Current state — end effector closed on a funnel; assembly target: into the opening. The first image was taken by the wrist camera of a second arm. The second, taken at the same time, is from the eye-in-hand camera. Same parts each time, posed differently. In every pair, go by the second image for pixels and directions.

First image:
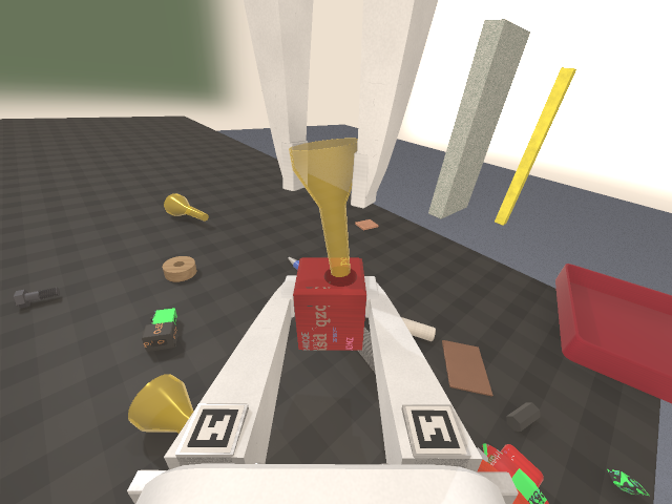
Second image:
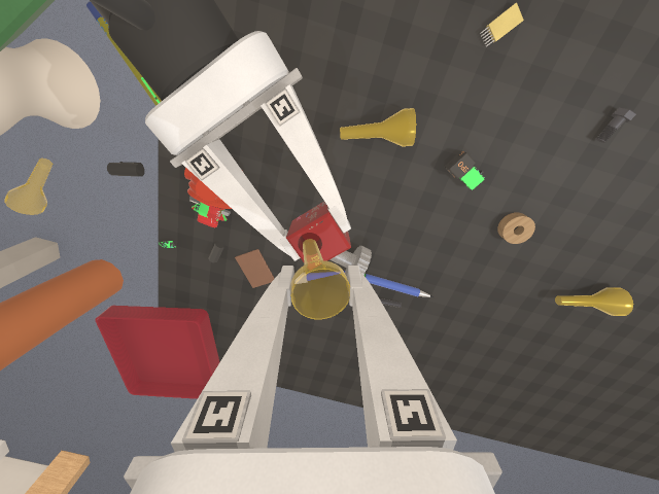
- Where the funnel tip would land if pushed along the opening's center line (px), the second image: [310, 244]
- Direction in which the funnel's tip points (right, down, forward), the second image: [-0.16, -0.40, 0.90]

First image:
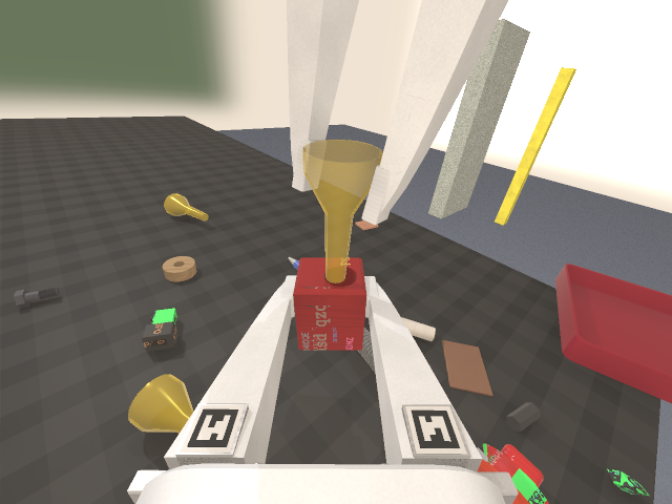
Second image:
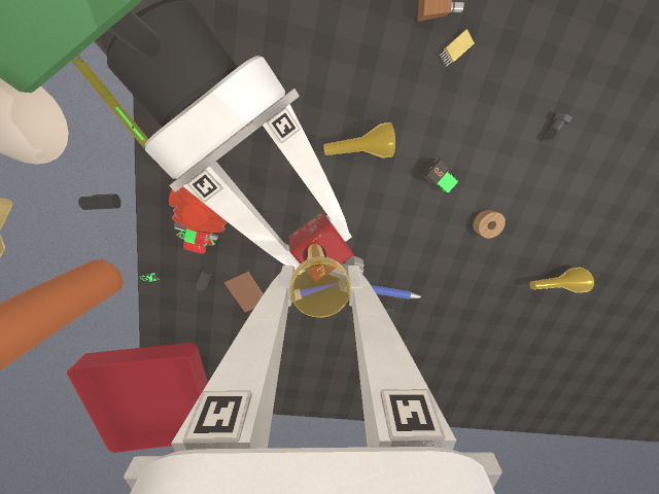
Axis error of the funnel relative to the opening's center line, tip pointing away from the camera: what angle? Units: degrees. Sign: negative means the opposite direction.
1.2
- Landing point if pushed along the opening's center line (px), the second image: [314, 249]
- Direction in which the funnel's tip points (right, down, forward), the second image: [-0.10, -0.31, 0.95]

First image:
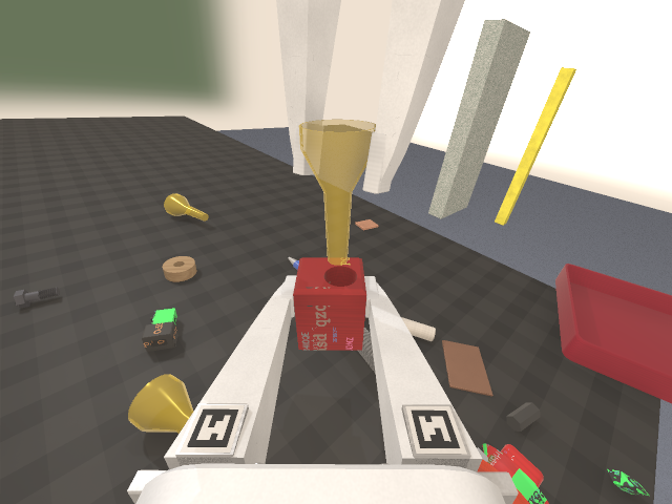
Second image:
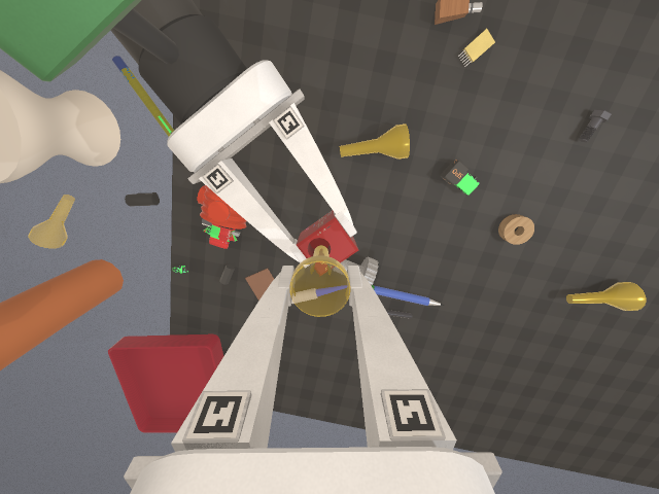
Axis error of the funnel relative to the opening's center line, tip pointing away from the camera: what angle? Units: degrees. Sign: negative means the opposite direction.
-0.4
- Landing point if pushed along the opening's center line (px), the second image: [321, 248]
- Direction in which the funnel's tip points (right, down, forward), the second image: [-0.02, -0.28, 0.96]

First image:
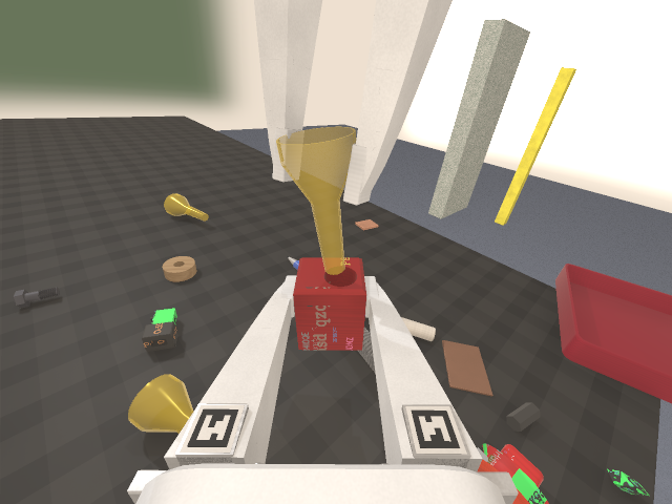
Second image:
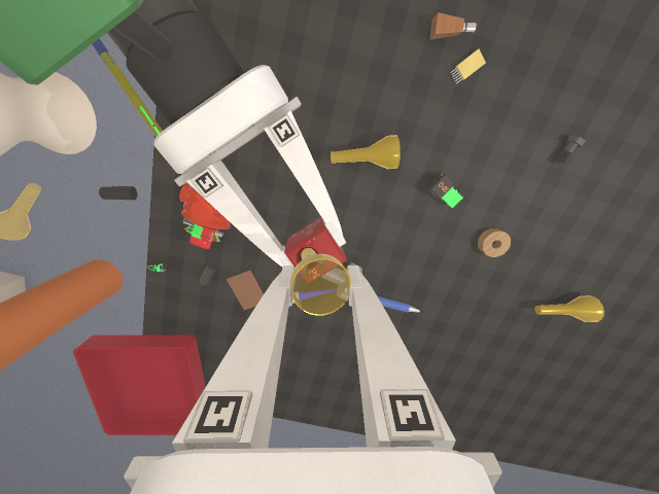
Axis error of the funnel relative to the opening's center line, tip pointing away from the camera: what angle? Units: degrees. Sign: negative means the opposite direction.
3.1
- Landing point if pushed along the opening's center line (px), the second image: [308, 251]
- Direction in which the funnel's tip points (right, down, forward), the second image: [-0.18, -0.24, 0.96]
